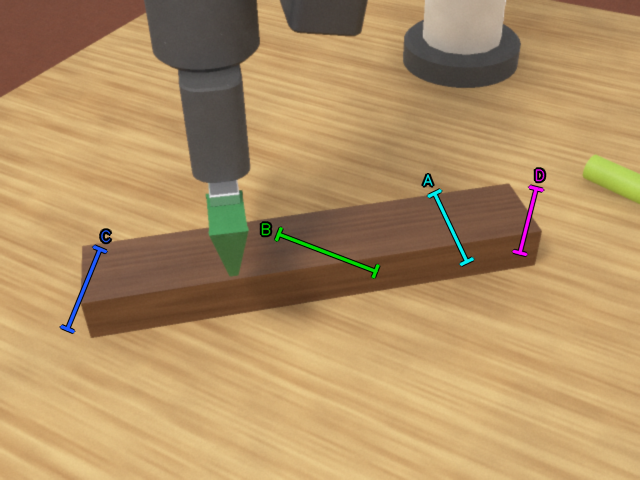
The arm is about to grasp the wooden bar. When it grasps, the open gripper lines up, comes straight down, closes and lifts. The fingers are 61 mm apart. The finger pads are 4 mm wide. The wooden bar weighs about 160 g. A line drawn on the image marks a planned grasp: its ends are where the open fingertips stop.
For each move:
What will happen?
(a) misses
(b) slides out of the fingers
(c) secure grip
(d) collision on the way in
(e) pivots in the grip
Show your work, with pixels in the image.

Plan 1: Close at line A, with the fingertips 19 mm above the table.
Open fingertips: (434, 193) and (466, 261)
Way in: clear.
The fingers overlap it by 6 mm from their tips.
Width at the pads: 44 mm
Once gripped, the pads press on it head-on.
Weight: about 160 g
Center of mass: (313, 255), 77 mm horizontally from the middle of where it's gripped
The pads can hold that.
Answer: c
